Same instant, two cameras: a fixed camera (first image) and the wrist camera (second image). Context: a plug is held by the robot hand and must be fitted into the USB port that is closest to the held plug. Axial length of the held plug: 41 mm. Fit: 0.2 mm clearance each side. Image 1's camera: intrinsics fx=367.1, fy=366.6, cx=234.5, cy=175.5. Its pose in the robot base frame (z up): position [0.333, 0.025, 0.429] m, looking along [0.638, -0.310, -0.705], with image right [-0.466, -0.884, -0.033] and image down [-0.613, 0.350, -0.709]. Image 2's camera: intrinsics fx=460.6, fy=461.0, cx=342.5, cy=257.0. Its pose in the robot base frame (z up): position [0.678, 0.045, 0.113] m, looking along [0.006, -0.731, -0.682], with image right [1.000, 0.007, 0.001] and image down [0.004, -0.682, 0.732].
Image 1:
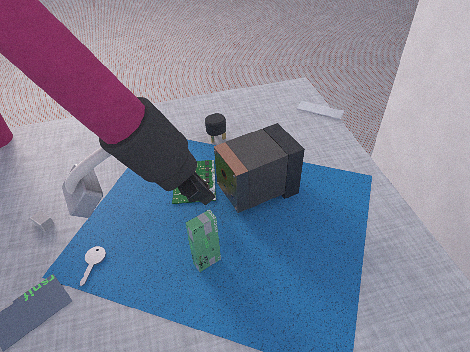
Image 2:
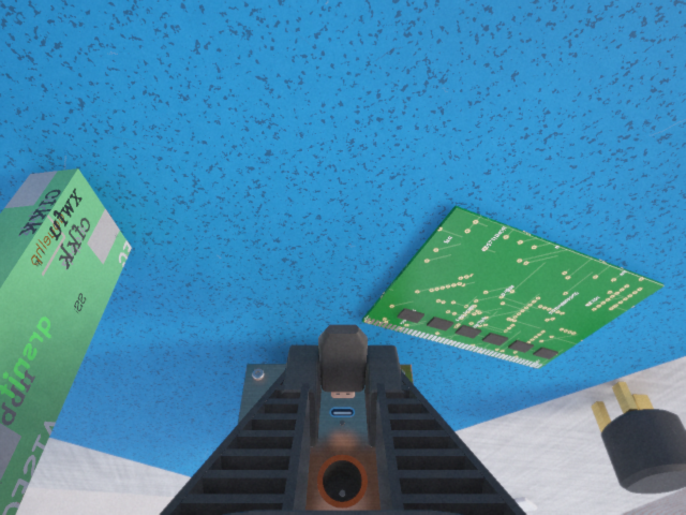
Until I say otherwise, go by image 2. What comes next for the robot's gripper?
Shift the plug 1.7 mm away from the viewer. Then slide it straight in.
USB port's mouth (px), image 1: (224, 185)
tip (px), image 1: (214, 189)
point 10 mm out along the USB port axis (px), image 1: (218, 188)
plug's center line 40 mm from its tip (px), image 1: (188, 199)
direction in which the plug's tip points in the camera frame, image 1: [0.88, -0.35, 0.32]
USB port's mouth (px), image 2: (342, 412)
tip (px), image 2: (343, 395)
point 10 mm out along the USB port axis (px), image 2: (342, 400)
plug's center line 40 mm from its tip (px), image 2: (343, 331)
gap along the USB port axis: 17.6 mm
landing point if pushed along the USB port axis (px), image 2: (342, 416)
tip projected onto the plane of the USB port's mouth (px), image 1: (224, 185)
